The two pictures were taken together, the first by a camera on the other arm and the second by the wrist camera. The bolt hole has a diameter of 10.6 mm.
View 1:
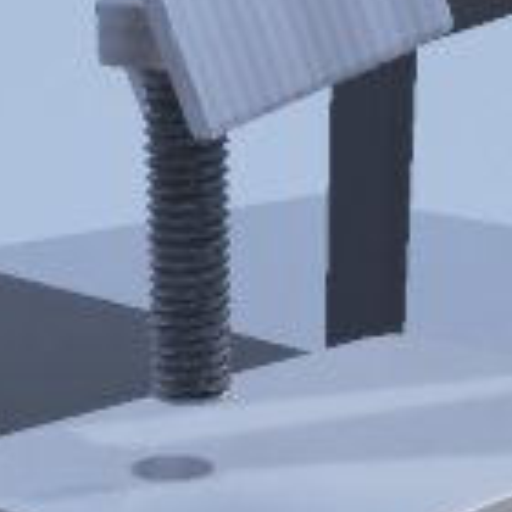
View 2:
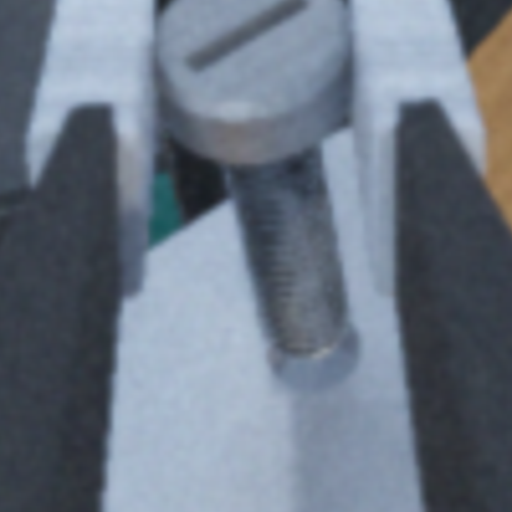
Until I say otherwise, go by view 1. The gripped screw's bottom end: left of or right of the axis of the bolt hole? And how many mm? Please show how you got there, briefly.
Bottom at [191, 395], bolt hole at [171, 467]
Gap along the axis ≈ 8.8 mm
Pushed straight in, it lands at [193, 466]
Its miss has a component of 21.6 px right
Scale that way ≈ 8.08 px/mm
Offset = 21.6 / 8.08 = 2.7 mm
So: right, 2.7 mm
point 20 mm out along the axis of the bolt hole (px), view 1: [167, 302]
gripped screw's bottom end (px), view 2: [305, 322]
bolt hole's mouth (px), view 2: [313, 349]
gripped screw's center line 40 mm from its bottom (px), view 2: [253, 60]
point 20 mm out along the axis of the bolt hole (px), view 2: [290, 233]
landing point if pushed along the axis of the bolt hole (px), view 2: [315, 371]
